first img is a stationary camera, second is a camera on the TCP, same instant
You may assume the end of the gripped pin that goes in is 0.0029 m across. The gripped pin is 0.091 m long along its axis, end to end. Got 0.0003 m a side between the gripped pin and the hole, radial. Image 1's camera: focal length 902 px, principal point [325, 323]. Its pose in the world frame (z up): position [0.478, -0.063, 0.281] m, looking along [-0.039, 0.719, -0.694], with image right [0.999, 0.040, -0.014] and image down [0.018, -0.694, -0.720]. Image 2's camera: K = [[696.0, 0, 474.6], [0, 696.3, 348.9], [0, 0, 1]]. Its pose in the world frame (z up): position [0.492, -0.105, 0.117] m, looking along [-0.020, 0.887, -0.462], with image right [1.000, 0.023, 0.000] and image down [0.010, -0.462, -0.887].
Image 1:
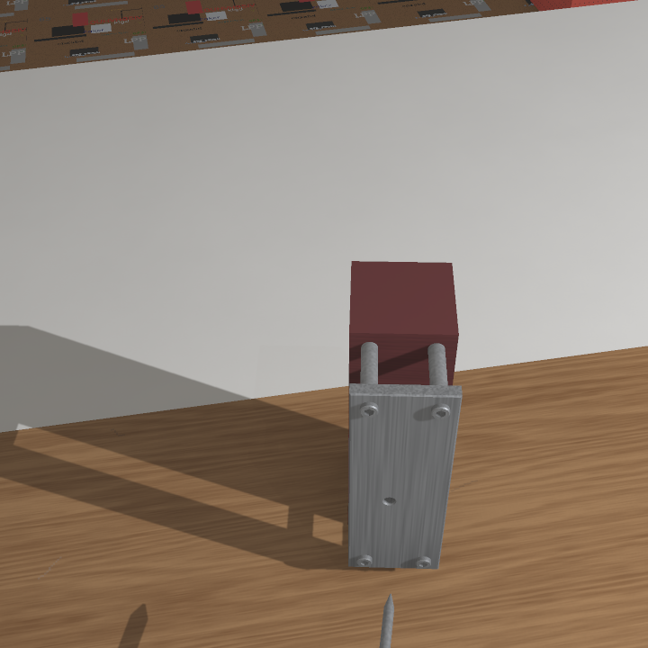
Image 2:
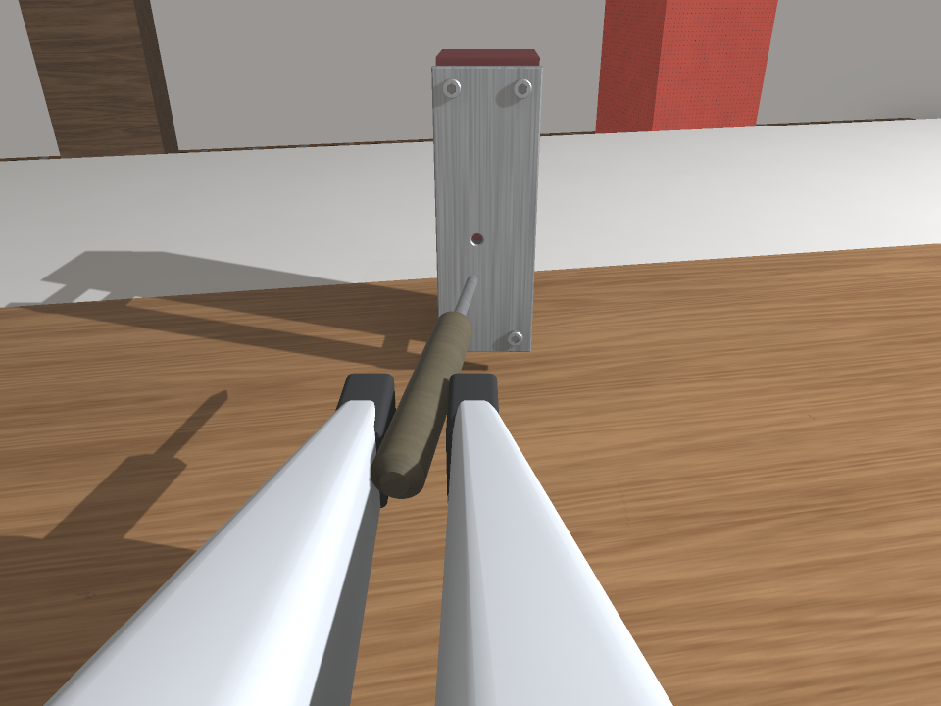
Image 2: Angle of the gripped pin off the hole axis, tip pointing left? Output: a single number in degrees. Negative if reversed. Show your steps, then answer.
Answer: Tip at [474, 275]
50 mm back along its center line: [442, 359]
If it were straight, that would be at [468, 366]
The difference has a component of 26.8 px left
At about 4.98 px/mm, that's 26.8 / 4.98 = 5.4 mm
Its tail end leans asin(5.4 / 50) = 6° that way, so its tip points right
Final answer: -6
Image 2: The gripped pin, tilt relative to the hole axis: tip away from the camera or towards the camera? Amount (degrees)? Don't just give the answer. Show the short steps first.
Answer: Tip at [474, 275]
50 mm back along its center line: [442, 359]
If it were straight, that would be at [468, 366]
The difference has a component of 4.8 px towards the camera
At about 4.37 px/mm, that's 4.8 / 4.37 = 1.1 mm
Its tail end leans asin(1.1 / 50) = 1° that way, so its tip points away from the camera
Final answer: Away, 1 deg
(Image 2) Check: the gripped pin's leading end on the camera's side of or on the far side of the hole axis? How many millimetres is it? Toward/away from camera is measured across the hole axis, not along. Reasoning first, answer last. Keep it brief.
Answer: Image 2: tip at [474, 275], hole at [477, 239]
Image 1: tip at [390, 594], hole at [389, 501]
Let g be the gap along the axis, d the offset away from image 2's camera, and s the offset to the right in image 2
s ≈ -0.1 mm
In image 2 it looks 9.2 mm out along the axis: 0.32 g + 0.95 d = 9.2
In image 1 it looks 25.6 mm out along the axis: 0.82 g + 0.57 d + 0.06 s = 25.6
Solving: g = 32.0 mm, d = -1.1 mm
Final answer: Camera's side, 1.1 mm
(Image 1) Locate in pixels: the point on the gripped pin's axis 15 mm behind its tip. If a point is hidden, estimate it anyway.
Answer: [385, 643]
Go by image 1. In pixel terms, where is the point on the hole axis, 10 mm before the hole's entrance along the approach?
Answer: [389, 529]
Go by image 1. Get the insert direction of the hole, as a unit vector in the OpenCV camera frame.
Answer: [0.04, -0.69, 0.72]
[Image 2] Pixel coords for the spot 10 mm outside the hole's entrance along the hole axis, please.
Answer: [476, 250]
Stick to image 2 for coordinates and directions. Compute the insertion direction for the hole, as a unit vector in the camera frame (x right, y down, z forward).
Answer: [0.02, -0.46, 0.89]
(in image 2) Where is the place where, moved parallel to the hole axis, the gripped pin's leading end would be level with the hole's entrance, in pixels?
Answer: [477, 236]
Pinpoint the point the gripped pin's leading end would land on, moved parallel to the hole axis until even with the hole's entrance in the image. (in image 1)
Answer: [389, 499]
